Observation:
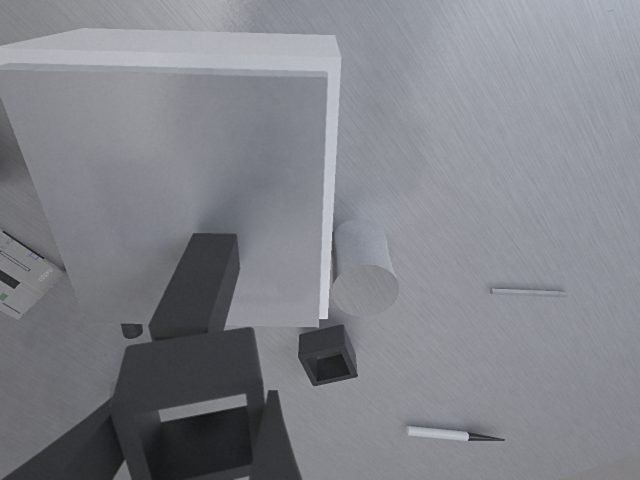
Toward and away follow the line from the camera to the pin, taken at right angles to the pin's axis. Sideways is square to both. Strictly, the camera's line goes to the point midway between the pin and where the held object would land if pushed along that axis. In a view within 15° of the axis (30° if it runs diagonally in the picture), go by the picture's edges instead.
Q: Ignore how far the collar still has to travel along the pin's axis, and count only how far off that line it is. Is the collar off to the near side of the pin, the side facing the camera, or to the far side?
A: far

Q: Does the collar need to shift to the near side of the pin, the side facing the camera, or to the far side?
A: near

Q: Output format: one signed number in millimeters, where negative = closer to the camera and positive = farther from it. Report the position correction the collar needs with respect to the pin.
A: -2.4

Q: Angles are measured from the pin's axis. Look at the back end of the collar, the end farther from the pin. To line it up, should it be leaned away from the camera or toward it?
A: Away

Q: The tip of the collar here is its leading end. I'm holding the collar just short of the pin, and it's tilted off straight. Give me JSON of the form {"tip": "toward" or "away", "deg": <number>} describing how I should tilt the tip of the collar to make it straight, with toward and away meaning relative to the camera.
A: {"tip": "toward", "deg": 12}

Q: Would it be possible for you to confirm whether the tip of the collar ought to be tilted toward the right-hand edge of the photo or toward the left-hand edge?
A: It ought to be tilted toward the right-hand edge.

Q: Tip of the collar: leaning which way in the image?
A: Left

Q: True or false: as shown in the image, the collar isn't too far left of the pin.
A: True

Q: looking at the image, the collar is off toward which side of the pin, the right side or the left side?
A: the right side

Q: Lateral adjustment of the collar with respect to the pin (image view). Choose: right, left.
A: Left
